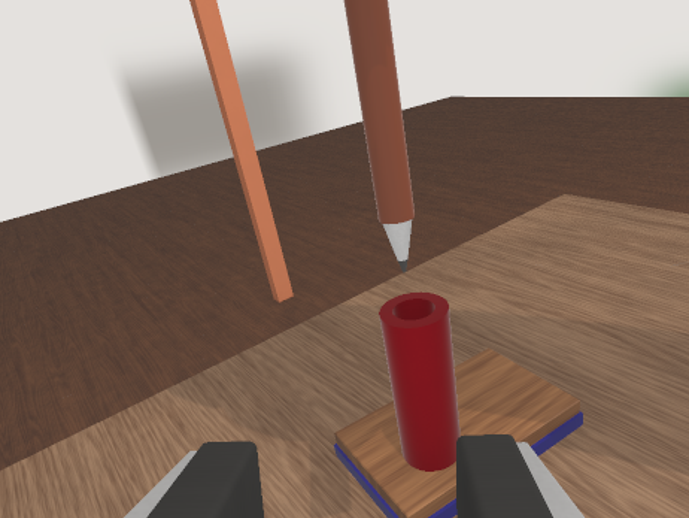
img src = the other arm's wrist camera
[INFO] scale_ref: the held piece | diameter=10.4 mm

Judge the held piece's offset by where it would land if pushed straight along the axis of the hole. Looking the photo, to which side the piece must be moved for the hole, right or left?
Right
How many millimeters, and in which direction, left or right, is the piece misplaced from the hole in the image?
1.3 mm, left
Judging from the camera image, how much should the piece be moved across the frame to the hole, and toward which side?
1.3 mm toward the right
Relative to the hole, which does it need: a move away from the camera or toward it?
away
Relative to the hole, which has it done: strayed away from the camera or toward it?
toward
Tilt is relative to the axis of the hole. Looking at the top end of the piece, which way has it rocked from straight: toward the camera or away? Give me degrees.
Away from the camera, 3.1°
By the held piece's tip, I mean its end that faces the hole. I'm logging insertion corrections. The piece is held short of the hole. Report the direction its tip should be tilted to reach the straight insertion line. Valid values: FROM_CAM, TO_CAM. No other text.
FROM_CAM
